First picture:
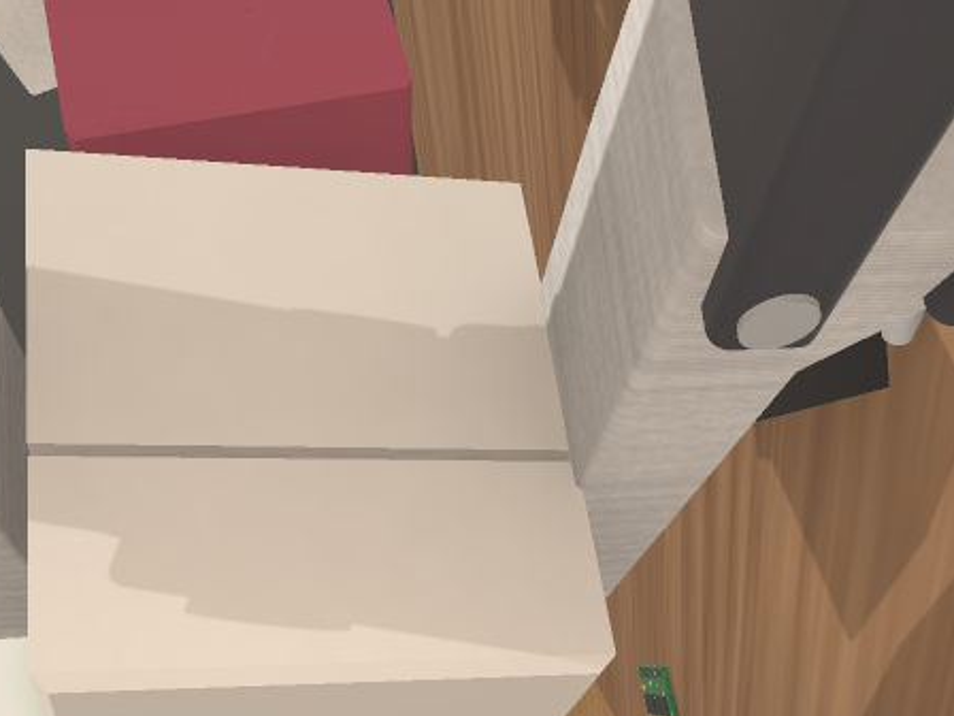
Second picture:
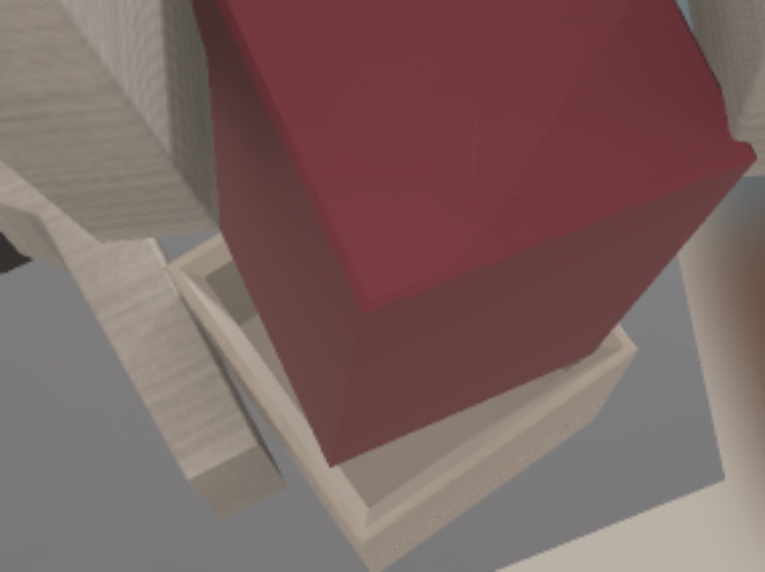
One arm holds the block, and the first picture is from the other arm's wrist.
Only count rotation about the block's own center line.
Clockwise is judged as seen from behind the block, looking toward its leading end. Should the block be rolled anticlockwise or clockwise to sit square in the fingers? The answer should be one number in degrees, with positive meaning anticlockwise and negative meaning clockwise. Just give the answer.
-19
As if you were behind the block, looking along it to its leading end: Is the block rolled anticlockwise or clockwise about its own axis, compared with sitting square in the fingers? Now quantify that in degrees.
19° anticlockwise
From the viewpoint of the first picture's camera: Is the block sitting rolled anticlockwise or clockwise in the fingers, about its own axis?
clockwise
